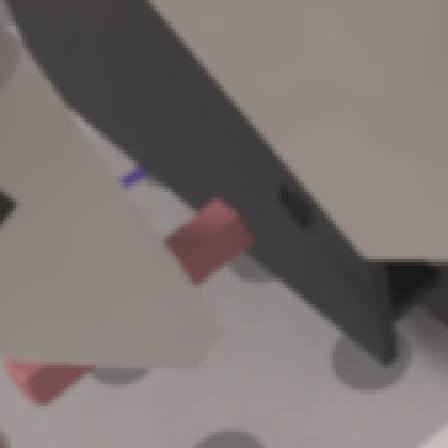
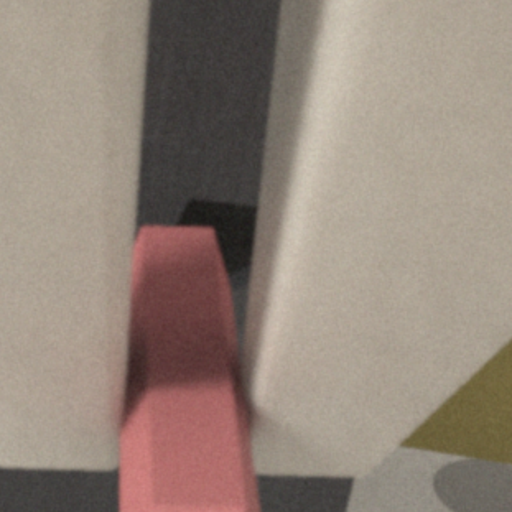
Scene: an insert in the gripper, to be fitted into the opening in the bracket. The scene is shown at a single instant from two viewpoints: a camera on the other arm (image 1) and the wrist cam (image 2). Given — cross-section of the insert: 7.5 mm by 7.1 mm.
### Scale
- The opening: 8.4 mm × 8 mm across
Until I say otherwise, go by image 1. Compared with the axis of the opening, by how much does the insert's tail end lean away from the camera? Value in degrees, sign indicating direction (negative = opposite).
-1
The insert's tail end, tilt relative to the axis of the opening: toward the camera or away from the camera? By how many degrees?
1° toward
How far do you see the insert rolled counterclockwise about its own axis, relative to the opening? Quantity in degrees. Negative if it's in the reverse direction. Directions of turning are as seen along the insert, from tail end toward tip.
6
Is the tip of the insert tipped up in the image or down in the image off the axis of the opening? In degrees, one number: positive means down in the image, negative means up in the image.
1
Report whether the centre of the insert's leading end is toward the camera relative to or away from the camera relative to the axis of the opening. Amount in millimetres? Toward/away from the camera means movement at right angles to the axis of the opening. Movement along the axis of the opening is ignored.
0.6 mm away
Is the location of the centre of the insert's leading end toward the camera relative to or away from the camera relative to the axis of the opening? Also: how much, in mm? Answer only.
0.6 mm away
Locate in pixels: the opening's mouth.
x=297, y=210
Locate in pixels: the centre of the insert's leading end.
x=235, y=221
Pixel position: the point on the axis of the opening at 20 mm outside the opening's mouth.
x=182, y=303
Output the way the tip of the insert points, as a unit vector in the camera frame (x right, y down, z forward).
[0.69, -0.58, 0.44]
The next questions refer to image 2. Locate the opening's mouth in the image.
x=217, y=248
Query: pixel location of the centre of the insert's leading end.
x=174, y=267
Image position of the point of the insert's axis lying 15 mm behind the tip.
x=182, y=377
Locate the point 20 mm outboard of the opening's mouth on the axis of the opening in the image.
x=233, y=393
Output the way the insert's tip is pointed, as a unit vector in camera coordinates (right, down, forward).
[0.04, -0.49, 0.87]
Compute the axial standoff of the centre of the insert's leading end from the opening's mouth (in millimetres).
7.5
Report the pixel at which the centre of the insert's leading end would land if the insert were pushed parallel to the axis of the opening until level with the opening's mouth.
x=171, y=219
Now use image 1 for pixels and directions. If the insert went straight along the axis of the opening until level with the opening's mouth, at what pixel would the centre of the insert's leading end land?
x=278, y=188
